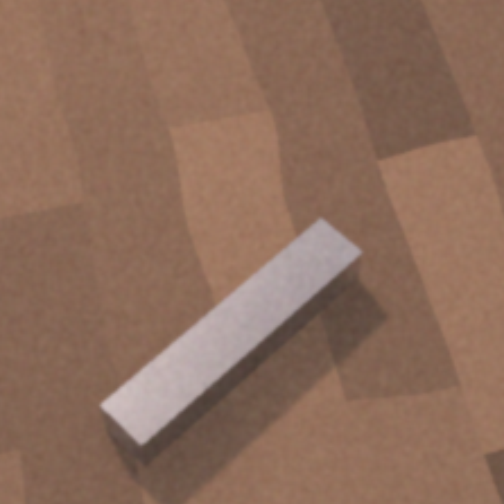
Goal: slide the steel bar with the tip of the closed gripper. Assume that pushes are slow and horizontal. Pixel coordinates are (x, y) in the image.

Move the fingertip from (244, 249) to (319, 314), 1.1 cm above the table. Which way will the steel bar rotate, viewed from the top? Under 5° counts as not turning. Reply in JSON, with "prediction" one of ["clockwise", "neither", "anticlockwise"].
{"prediction": "clockwise"}
